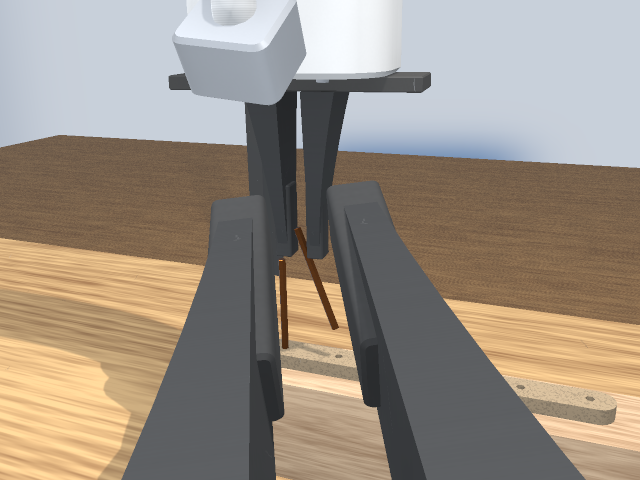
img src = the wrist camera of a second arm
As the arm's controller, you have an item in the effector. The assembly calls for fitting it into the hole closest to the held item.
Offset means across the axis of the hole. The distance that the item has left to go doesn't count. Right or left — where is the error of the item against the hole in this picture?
Left

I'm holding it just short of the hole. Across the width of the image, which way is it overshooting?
To the left.

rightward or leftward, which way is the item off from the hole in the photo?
leftward

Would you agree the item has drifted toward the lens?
Yes

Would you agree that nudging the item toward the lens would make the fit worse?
Yes

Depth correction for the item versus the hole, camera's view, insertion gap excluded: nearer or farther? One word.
farther

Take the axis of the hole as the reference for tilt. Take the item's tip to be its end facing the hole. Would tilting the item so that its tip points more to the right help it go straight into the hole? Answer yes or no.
no

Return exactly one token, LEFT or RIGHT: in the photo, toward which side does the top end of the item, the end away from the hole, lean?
LEFT

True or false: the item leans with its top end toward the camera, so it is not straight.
False

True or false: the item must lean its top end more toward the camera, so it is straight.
True
